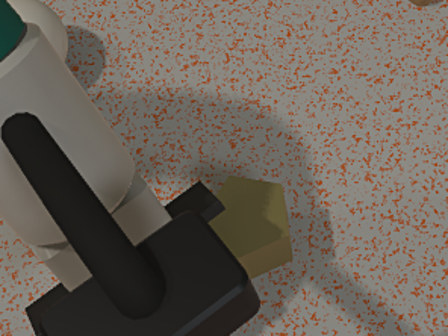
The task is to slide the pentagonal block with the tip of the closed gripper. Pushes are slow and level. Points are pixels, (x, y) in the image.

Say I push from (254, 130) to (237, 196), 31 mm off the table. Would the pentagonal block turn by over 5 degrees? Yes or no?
Yes
